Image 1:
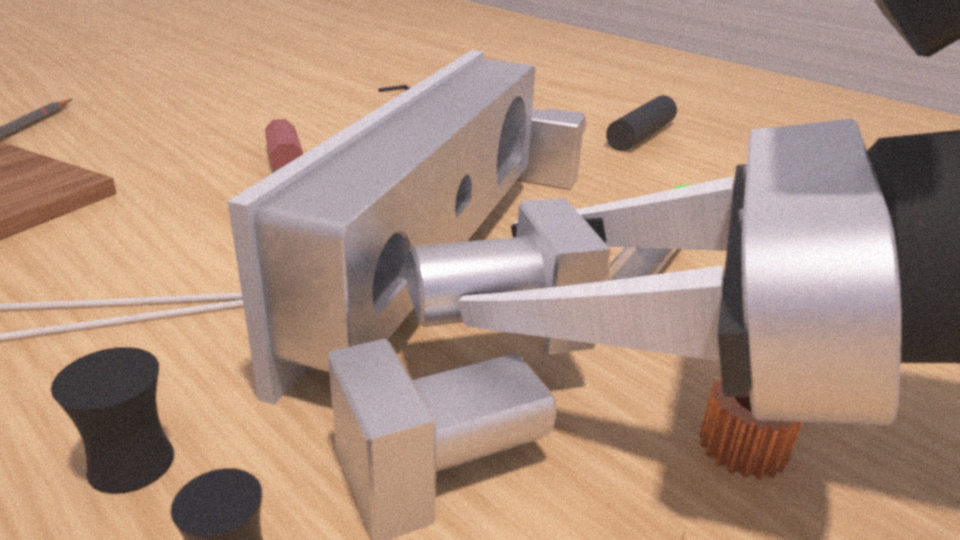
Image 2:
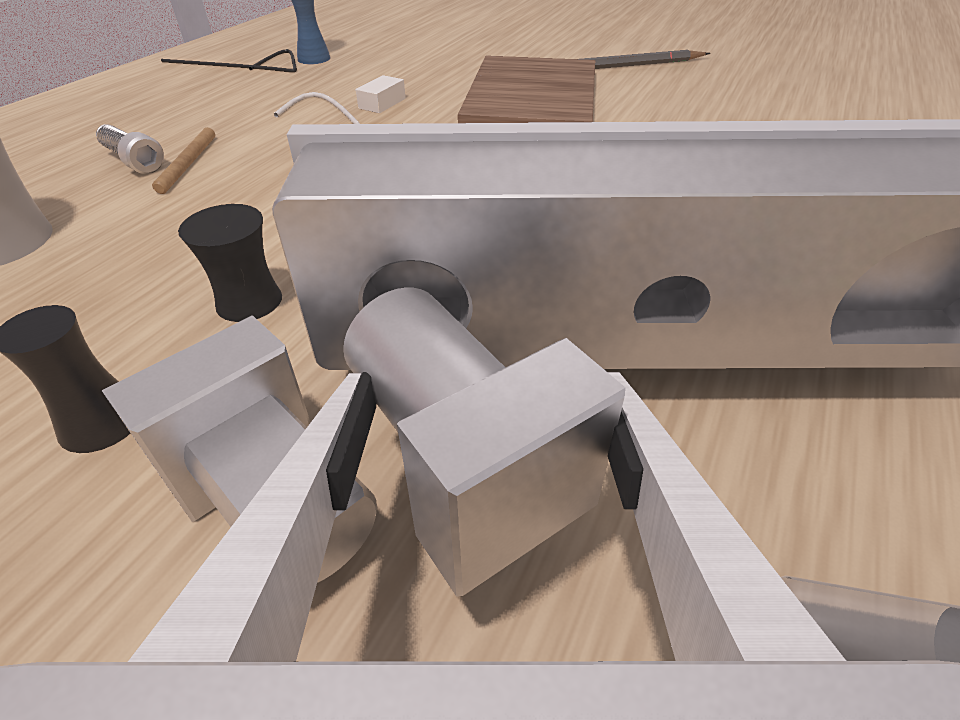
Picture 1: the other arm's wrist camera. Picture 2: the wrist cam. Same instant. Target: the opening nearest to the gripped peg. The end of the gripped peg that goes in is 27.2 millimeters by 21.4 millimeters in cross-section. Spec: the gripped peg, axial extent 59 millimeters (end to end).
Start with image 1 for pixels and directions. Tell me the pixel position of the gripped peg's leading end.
[413, 288]
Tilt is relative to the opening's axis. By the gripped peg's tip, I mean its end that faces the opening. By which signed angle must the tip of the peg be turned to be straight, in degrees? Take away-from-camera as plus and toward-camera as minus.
+30°
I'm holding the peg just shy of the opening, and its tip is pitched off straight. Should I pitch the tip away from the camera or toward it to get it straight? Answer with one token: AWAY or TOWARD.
AWAY
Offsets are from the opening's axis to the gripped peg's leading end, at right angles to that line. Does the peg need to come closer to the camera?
No.
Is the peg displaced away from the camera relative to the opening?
No
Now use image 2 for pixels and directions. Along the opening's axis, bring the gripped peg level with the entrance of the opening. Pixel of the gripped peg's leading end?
[396, 308]
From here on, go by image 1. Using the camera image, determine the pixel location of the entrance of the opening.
[392, 274]
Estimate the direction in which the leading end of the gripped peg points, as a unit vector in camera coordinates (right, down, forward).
[-0.96, 0.10, -0.25]
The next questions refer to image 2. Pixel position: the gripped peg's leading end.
[392, 332]
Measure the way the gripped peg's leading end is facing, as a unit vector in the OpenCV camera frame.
[-0.57, -0.57, 0.59]
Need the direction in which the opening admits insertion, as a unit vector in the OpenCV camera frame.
[0.00, -0.70, 0.72]
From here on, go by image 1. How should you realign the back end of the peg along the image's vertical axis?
Tilt it down
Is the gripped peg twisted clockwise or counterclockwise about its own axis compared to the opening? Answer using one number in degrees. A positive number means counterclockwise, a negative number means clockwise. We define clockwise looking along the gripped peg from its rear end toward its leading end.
0
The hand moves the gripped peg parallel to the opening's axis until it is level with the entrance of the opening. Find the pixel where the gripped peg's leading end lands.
[386, 282]
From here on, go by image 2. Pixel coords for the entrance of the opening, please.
[415, 307]
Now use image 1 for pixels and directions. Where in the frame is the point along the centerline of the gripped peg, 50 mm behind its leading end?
[557, 273]
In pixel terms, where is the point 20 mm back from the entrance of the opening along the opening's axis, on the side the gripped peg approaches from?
[448, 287]
